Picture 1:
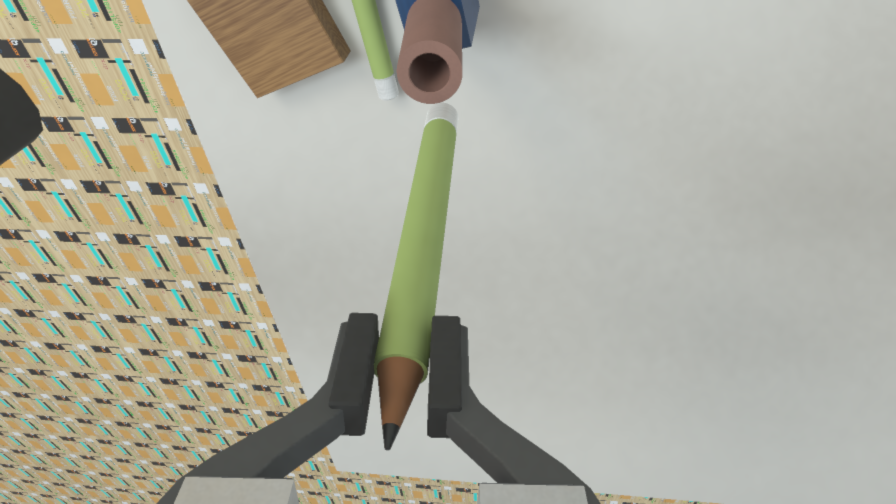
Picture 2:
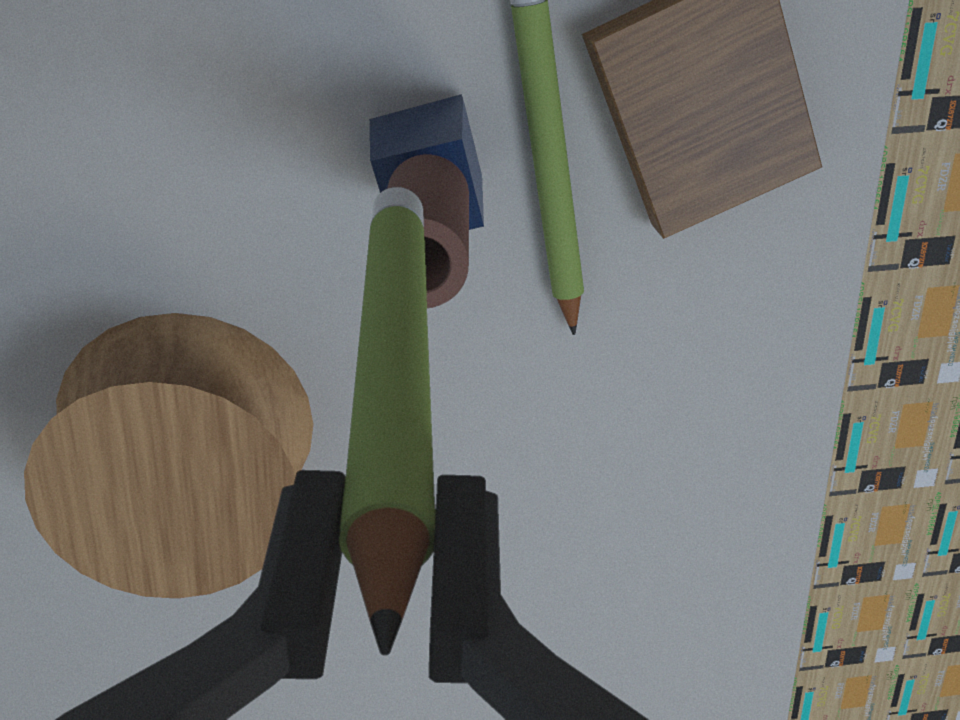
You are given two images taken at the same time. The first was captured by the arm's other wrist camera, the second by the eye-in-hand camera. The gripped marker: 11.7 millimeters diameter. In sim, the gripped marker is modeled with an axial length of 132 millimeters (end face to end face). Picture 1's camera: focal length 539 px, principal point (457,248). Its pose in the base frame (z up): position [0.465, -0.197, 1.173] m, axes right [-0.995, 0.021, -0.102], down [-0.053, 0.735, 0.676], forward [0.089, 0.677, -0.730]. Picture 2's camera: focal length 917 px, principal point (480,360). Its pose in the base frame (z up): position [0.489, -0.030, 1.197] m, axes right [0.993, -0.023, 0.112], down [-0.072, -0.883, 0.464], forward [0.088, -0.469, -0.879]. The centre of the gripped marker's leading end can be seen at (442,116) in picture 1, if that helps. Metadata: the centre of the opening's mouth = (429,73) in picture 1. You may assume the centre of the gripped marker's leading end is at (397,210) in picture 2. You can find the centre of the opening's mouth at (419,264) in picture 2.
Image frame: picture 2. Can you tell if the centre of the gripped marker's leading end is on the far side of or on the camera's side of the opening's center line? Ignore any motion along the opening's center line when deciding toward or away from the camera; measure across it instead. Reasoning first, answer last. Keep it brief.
Picture 2: leading end at (397,210), opening at (419,264)
Picture 1: leading end at (442,116), opening at (429,73)
Let g be the gap along the axis, d the offset away from picture 2's camera, and s the offset to the right in picture 2
s ≈ -7.1 mm
In picture 2 it looks -11.7 mm out along the axis: 0.4 g + 0.92 d + 0.04 s = -11.7
In picture 1 it looks 14.4 mm out along the axis: 0.4 g - 0.91 d - 0.05 s = 14.4
Solving: g = 3.5 mm, d = -13.9 mm
So: Camera's side
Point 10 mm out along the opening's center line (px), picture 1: (428,85)
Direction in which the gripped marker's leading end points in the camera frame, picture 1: [0.06, -0.66, 0.75]
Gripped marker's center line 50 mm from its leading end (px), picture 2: (394,306)
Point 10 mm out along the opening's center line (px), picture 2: (417,282)
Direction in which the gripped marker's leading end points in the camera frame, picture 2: [-0.07, -0.49, 0.87]
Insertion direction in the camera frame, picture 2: [-0.01, -0.49, 0.87]
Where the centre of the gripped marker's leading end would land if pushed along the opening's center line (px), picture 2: (398,205)
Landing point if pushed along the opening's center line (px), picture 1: (442,111)
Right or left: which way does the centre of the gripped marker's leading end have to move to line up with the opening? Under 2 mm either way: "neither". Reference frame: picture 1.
Left
